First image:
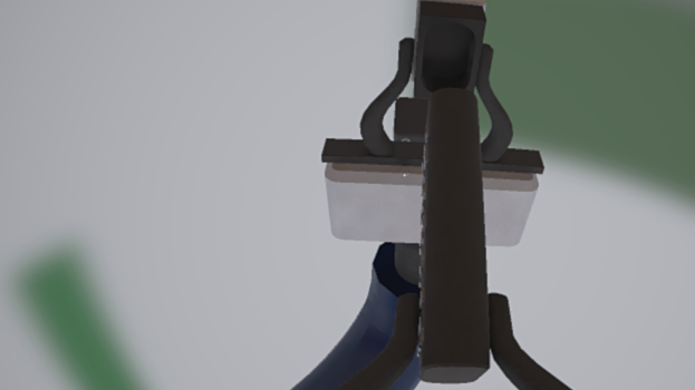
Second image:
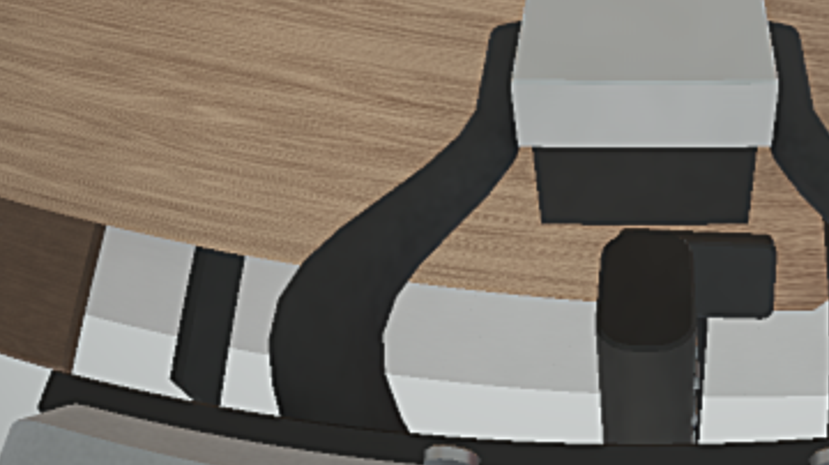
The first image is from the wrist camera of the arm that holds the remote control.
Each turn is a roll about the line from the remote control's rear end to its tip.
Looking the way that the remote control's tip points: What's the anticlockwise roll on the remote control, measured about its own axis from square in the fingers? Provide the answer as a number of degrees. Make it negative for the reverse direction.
-7
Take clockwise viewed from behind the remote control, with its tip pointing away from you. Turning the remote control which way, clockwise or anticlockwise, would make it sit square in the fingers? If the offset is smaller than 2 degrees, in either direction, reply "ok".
Anticlockwise
